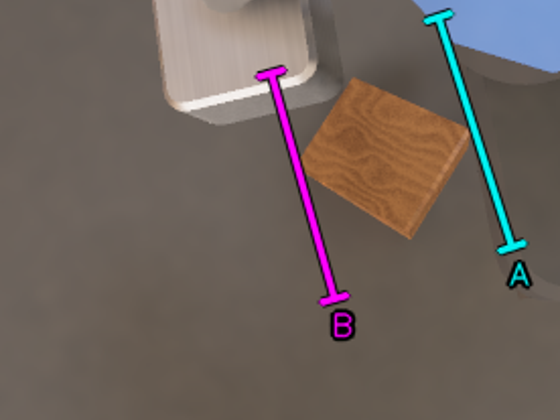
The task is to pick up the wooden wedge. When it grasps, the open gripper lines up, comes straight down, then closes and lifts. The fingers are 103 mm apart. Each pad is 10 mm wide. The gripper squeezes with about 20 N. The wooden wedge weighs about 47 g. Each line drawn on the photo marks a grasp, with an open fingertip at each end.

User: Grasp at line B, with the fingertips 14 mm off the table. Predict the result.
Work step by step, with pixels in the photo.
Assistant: Open fingertips: (271, 73) and (334, 298)
Way in: clear.
Between the pads: nothing. They close 3 mm to the side of it.
Answer: The fingers miss it, and close on air.
